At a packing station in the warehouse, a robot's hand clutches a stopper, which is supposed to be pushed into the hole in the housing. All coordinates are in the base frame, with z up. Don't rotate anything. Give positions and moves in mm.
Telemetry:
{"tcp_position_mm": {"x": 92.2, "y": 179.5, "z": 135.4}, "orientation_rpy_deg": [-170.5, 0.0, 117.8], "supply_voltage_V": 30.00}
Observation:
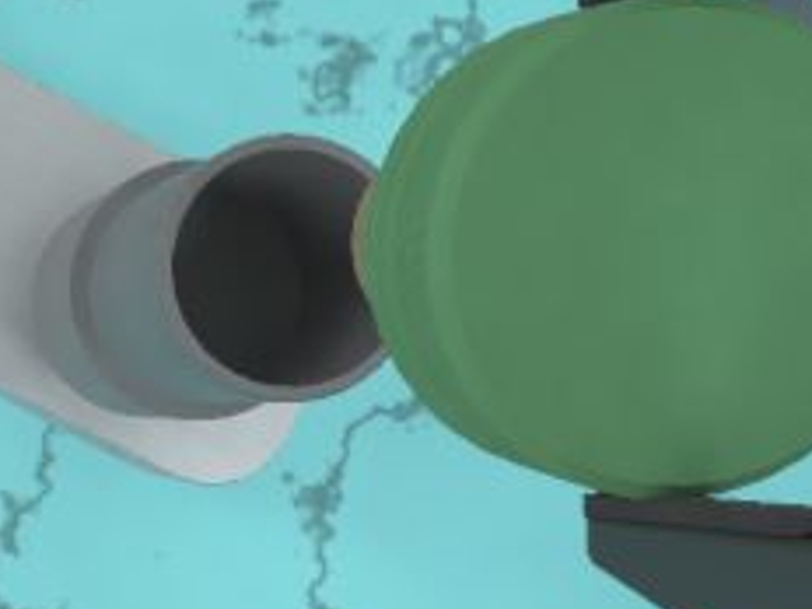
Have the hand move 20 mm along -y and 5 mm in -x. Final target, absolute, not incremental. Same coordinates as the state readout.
{"x": 87.2, "y": 159.5, "z": 135.4}
